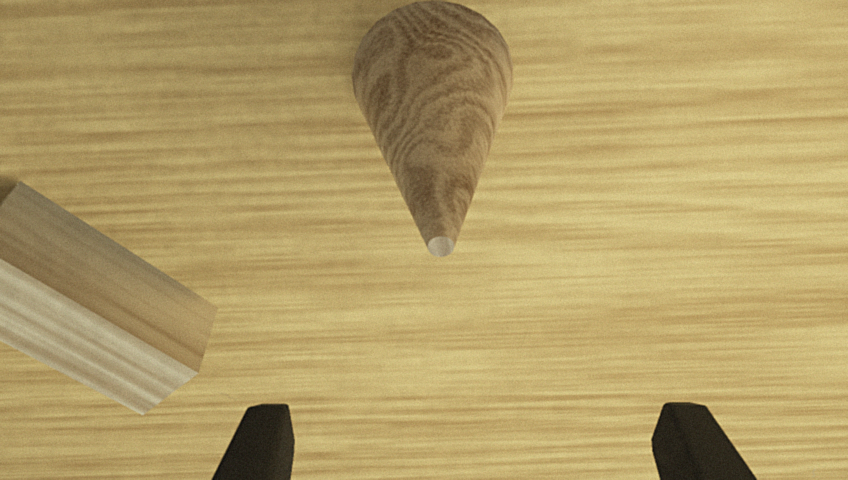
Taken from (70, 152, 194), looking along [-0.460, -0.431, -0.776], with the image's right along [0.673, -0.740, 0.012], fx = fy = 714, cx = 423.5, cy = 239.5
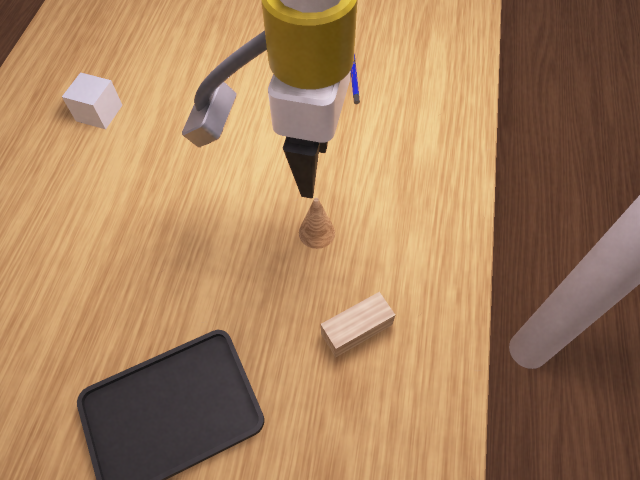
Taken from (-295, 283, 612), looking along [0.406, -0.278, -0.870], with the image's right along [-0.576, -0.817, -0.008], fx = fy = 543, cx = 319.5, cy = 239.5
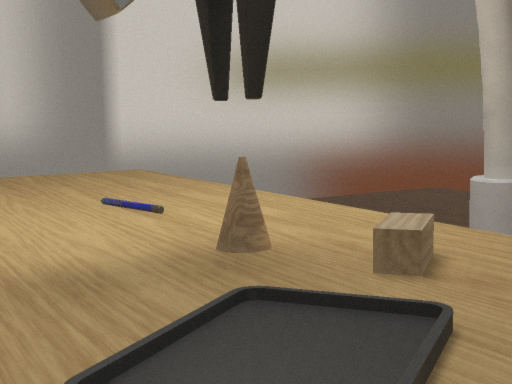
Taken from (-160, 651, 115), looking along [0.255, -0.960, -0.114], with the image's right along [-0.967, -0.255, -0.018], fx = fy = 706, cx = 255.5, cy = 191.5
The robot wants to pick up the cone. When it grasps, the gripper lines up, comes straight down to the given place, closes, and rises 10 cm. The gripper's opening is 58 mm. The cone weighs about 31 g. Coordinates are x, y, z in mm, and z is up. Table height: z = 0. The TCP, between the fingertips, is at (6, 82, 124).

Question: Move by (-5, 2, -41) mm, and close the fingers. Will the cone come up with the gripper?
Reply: No.

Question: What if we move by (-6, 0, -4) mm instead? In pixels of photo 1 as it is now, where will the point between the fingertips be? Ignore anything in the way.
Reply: (447, 420)

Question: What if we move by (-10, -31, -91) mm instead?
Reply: (505, 216)

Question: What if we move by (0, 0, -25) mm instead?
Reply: (465, 309)

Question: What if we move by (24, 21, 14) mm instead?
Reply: (500, 355)

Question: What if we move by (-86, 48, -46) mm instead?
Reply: (58, 347)

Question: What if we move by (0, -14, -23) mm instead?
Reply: (521, 354)
